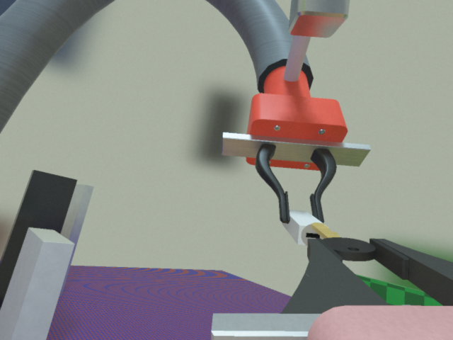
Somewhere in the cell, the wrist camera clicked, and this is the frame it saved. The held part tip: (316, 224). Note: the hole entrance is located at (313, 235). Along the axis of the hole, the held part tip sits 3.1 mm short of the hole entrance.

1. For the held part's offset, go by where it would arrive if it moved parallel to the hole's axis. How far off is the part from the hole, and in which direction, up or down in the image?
7.2 mm up
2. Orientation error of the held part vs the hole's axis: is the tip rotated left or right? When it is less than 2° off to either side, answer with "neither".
neither
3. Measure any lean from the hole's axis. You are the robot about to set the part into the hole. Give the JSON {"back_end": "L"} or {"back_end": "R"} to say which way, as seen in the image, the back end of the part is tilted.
{"back_end": "L"}
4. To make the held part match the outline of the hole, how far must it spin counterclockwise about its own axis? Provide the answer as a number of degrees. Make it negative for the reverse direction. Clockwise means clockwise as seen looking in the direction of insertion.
-5
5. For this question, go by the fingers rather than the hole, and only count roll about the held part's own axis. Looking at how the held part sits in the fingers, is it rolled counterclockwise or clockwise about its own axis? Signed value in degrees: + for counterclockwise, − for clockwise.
0
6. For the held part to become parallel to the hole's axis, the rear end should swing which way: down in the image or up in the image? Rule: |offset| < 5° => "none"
none
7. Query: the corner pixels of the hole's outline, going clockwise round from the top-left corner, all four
(306, 232), (320, 233), (319, 238), (305, 237)
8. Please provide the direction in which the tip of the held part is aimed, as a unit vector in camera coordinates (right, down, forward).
[0.04, -0.01, 1.00]
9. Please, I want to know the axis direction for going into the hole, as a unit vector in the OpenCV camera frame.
[0.01, -0.04, 1.00]
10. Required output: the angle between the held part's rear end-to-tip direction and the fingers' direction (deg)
2°
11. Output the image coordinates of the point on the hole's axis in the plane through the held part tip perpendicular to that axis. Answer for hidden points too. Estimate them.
(314, 237)
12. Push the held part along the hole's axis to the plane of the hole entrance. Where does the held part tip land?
(314, 223)
